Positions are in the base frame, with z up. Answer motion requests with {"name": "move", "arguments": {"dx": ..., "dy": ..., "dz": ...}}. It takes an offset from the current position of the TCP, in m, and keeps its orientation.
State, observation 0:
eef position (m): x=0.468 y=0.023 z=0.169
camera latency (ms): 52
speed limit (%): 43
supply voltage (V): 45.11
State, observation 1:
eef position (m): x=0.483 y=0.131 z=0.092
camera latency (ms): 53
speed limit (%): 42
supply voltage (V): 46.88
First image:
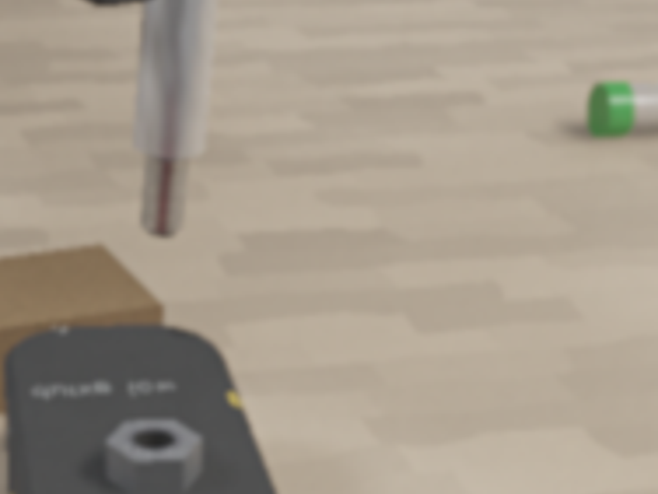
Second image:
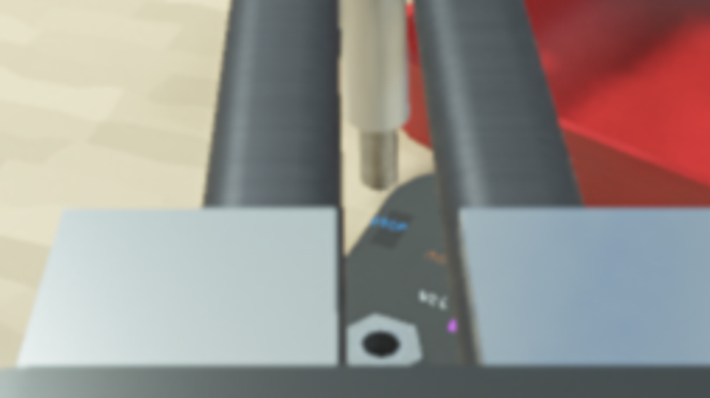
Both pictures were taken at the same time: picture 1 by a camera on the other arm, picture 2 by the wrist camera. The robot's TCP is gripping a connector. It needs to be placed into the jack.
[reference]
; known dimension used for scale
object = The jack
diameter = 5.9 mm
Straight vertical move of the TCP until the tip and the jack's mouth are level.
{"name": "move", "arguments": {"dx": 0.000, "dy": 0.000, "dz": -0.029}}
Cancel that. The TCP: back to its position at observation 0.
{"name": "move", "arguments": {"dx": -0.015, "dy": -0.108, "dz": 0.077}}
